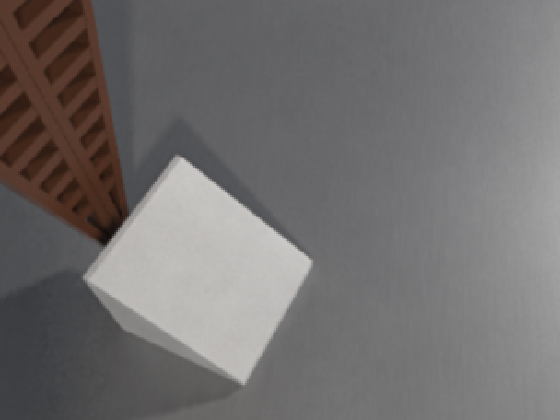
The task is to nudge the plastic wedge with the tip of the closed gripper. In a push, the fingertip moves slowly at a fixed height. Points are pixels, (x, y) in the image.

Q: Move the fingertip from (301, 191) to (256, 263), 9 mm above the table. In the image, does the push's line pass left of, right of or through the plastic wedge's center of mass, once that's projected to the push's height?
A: Right of it

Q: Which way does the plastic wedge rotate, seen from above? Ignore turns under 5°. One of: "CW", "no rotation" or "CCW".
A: CW
